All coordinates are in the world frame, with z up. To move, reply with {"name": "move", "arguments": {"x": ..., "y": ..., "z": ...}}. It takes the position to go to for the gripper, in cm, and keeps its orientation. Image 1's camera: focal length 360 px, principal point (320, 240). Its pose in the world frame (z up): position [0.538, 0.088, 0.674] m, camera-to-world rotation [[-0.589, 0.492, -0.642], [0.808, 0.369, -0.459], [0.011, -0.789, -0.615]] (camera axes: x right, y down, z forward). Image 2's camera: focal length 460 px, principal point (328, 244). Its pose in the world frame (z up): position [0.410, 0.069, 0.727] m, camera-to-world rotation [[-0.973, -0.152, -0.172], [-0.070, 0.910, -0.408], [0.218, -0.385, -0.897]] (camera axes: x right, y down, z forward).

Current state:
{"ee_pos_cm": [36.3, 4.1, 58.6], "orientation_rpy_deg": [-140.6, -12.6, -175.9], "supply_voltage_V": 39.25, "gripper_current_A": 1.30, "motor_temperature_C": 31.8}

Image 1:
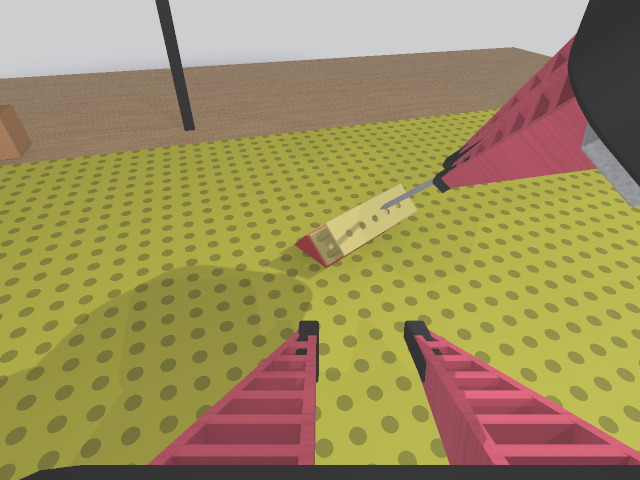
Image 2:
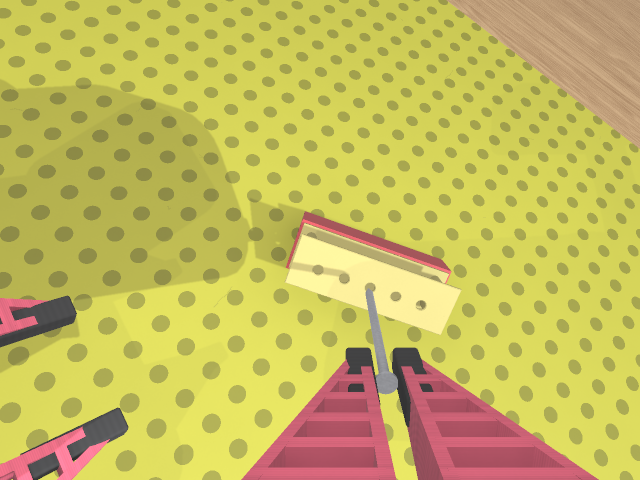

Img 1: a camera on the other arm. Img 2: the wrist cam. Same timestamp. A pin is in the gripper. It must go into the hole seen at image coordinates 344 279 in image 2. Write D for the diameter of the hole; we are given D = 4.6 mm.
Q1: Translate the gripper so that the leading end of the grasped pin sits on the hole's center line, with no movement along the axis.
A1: {"name": "move", "arguments": {"x": 37.3, "y": 4.2, "z": 58.4}}
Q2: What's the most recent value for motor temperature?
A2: 31.8 C
